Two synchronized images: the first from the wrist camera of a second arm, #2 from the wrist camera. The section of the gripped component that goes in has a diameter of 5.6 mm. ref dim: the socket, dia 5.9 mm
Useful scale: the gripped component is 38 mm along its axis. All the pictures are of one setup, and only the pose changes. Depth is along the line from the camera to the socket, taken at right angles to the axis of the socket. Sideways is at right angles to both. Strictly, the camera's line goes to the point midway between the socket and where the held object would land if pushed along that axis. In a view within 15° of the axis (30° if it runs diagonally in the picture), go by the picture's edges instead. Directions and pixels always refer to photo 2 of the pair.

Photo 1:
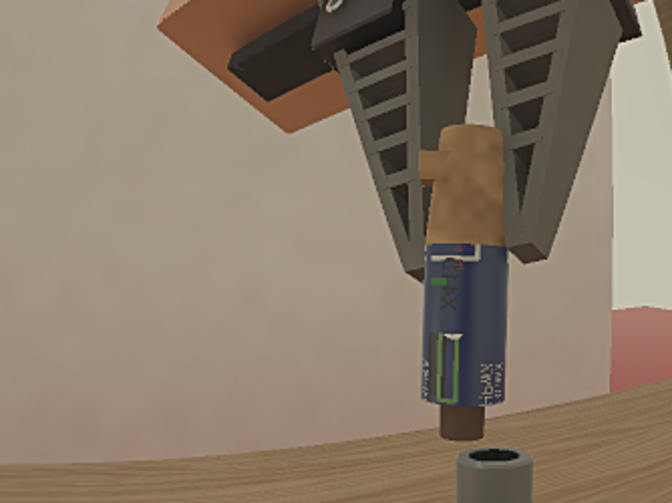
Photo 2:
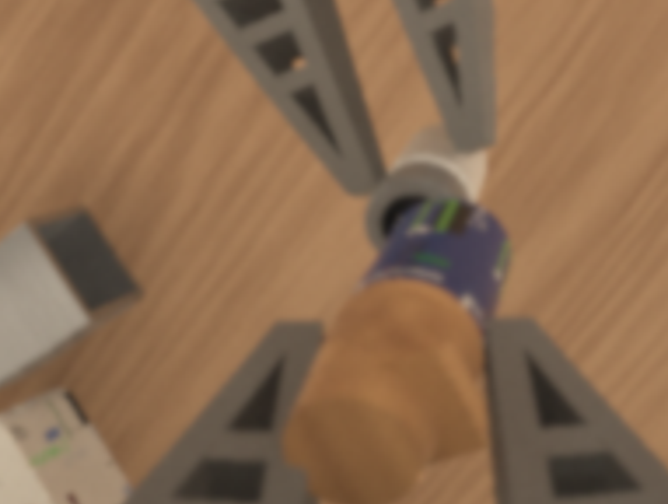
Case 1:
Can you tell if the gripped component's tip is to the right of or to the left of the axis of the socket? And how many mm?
right, 4.3 mm

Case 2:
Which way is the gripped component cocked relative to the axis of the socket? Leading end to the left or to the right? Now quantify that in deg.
right, 2 degrees

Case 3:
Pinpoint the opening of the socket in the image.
[413, 225]

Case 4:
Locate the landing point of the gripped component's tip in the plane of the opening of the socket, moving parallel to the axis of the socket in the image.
[462, 228]

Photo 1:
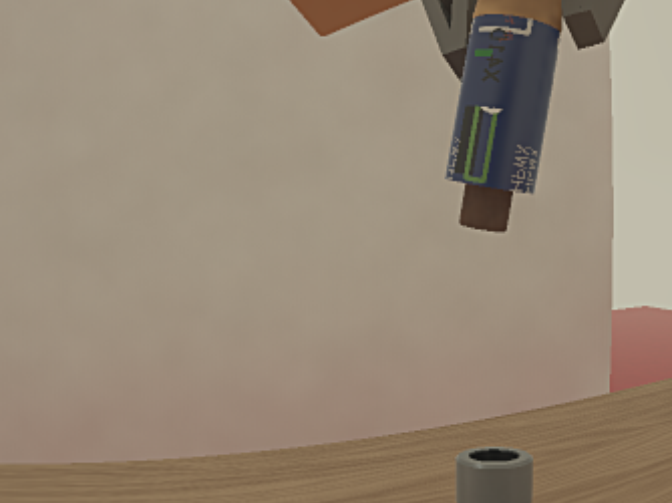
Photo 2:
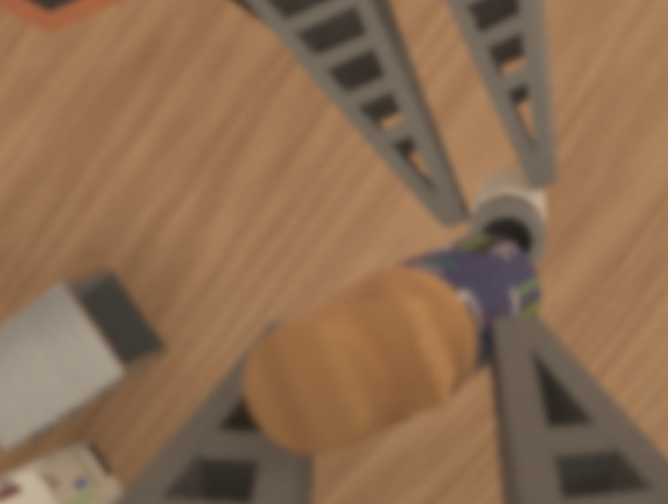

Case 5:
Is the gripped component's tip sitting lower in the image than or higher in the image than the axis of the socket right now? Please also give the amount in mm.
higher, 3.6 mm

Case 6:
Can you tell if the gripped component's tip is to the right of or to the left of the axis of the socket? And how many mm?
left, 0.2 mm

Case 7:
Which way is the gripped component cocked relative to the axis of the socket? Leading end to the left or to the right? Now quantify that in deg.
right, 14 degrees

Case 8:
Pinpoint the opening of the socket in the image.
[505, 242]

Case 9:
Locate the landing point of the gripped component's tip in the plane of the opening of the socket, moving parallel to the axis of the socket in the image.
[504, 213]

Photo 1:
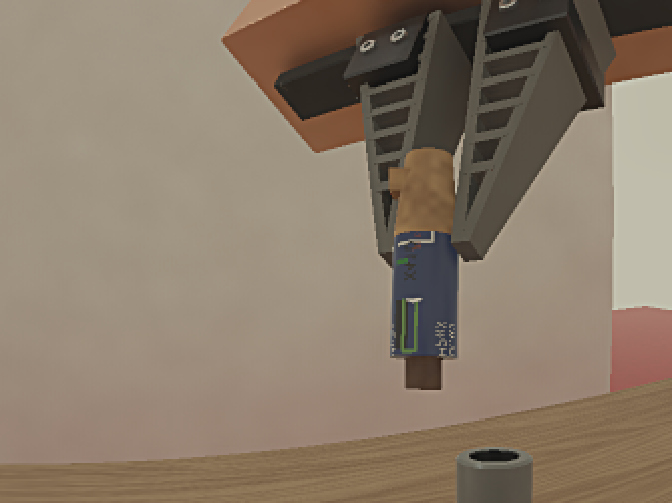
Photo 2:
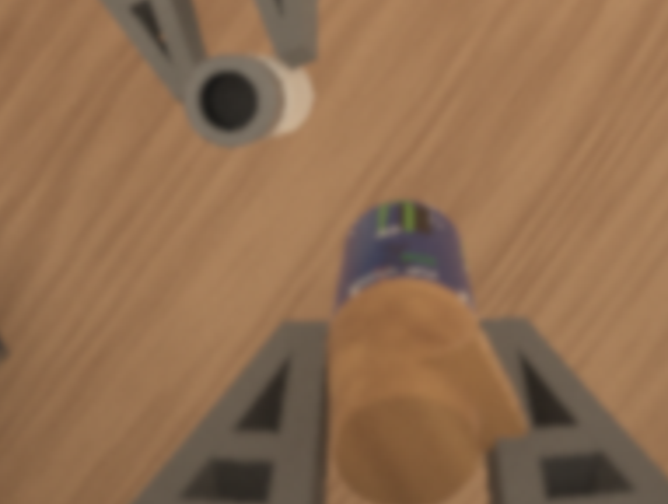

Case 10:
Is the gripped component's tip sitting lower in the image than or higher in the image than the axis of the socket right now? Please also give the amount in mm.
lower, 12.2 mm

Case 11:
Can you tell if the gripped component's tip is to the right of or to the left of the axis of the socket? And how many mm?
right, 17.5 mm

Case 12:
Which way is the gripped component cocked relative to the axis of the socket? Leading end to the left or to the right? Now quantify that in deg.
left, 5 degrees

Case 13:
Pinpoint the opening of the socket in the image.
[228, 100]

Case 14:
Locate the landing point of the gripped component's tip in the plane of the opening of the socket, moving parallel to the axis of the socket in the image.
[407, 228]
